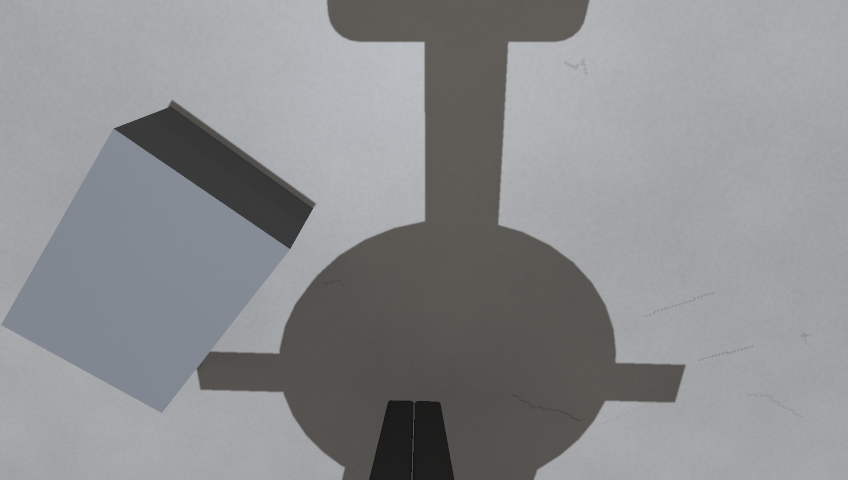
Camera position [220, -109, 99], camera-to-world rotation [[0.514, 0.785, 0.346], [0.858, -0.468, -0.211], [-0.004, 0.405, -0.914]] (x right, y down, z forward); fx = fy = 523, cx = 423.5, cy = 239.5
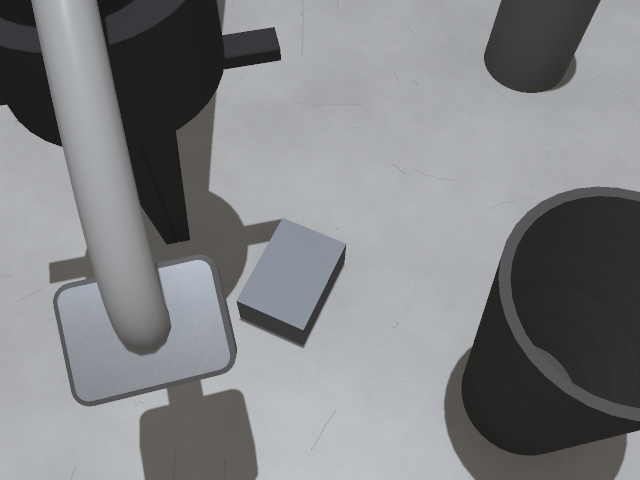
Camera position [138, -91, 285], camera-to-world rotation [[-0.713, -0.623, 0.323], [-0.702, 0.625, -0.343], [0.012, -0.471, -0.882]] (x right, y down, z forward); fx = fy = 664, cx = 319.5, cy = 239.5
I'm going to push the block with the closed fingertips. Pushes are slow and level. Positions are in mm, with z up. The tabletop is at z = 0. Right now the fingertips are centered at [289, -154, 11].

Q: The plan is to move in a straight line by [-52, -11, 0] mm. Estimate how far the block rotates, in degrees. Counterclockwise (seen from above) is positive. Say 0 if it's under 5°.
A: 28

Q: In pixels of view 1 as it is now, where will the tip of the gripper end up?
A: [221, 263]
